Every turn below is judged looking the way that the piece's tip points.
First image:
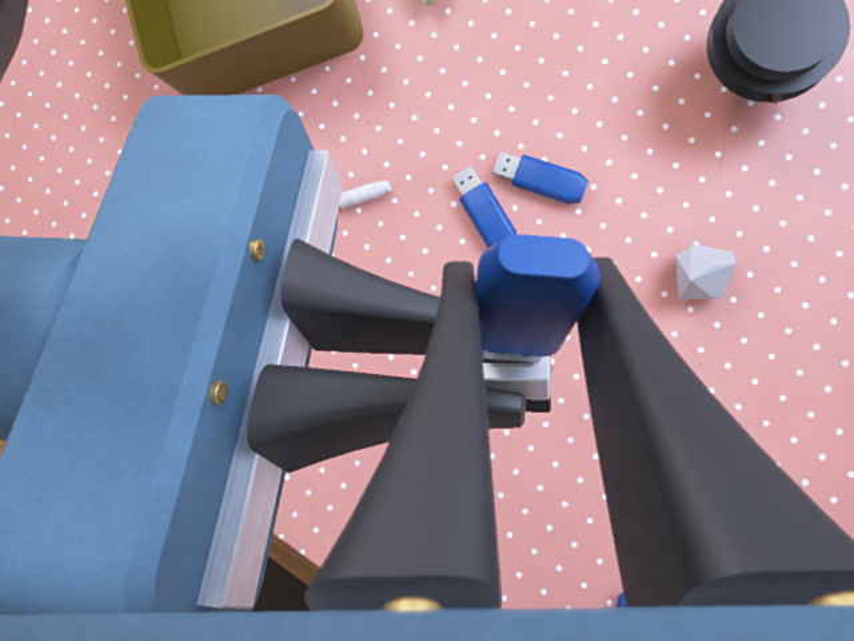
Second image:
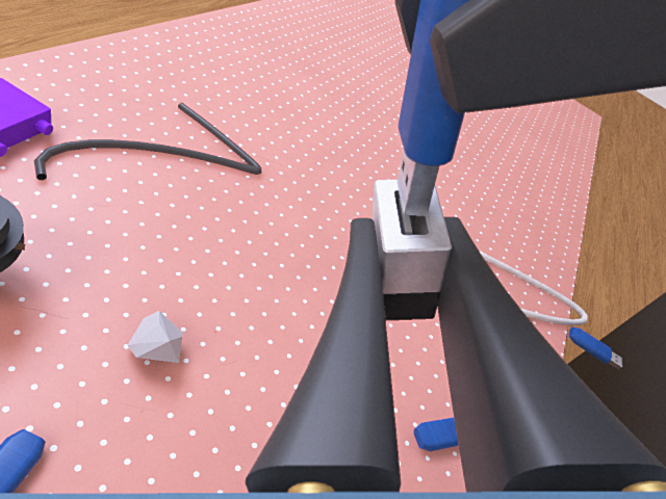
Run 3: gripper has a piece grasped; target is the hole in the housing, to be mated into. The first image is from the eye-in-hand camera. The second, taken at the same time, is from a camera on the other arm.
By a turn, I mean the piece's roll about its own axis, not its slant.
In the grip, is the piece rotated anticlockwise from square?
No
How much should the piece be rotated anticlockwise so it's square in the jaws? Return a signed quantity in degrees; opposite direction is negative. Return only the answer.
7
